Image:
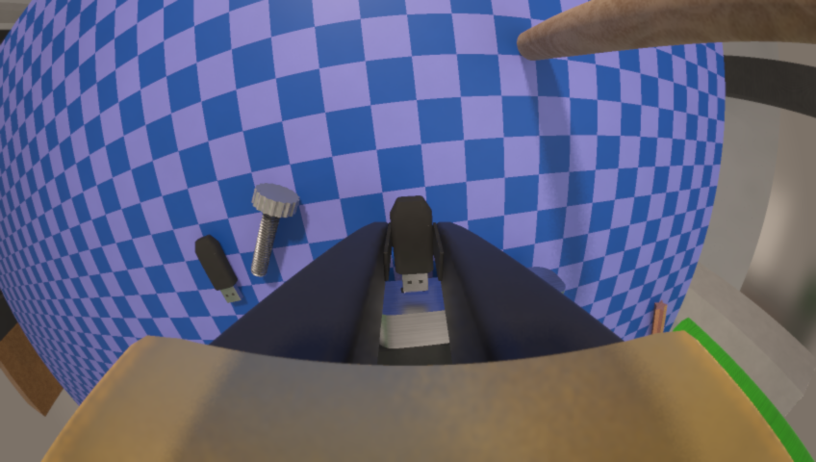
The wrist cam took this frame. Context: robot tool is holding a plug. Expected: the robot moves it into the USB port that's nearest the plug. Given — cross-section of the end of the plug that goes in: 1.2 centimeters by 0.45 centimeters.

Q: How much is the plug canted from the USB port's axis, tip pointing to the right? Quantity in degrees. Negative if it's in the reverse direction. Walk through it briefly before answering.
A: Tip at (415, 288)
30 mm back along its center line: (412, 234)
If it were straight, that would be at (415, 231)
The difference has a component of 2.9 px to the left
At about 2.3 px/mm, that's 2.9 / 2.3 = 1.3 mm
Its back end leans asin(1.3 / 30) = 2° that way, so its tip points to the right
=> 2
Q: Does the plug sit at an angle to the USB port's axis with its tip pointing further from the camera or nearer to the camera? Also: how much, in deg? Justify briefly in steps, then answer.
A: Tip at (415, 288)
30 mm back along its center line: (412, 234)
If it were straight, that would be at (415, 231)
The difference has a component of 2.1 px nearer to the camera
At about 0.93 px/mm, that's 2.1 / 0.93 = 2.3 mm
Its back end leans asin(2.3 / 30) = 4° that way, so its tip points further from the camera
=> further, 4°
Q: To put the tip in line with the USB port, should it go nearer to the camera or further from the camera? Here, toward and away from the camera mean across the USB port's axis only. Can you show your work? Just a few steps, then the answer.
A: Tip at (415, 288), USB port at (413, 289)
Gap along the axis ≈ 5.5 mm
Pushed straight in, it lands at (415, 297)
Its miss has a component of 8.3 px nearer to the camera
Scale that way ≈ 1.15 px/mm
Offset = 8.3 / 1.15 = 7.2 mm
=> further
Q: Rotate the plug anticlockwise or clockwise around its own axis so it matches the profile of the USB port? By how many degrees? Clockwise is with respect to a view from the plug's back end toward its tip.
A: anticlockwise, 6°
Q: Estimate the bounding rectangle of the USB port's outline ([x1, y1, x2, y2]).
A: [400, 285, 425, 293]
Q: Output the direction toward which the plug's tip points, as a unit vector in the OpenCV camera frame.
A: [0.06, 0.88, 0.46]
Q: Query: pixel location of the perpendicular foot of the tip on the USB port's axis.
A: (412, 280)
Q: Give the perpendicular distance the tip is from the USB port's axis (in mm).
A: 7.3 mm
